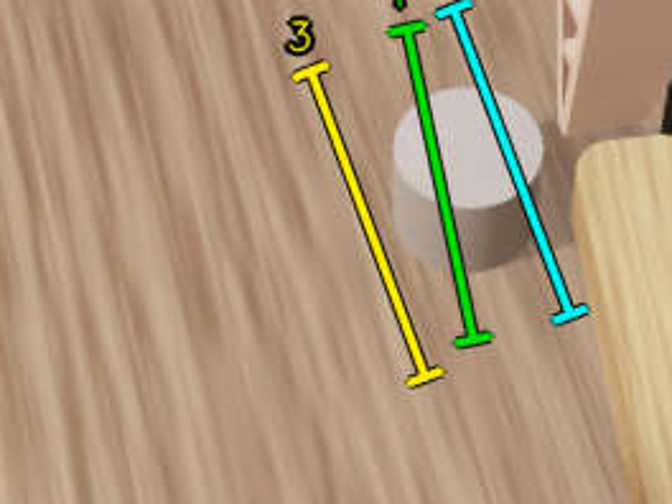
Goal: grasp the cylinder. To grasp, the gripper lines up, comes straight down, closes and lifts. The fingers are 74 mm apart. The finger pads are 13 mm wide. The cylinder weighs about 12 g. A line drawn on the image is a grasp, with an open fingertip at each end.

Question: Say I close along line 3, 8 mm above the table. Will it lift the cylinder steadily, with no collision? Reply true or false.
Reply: false
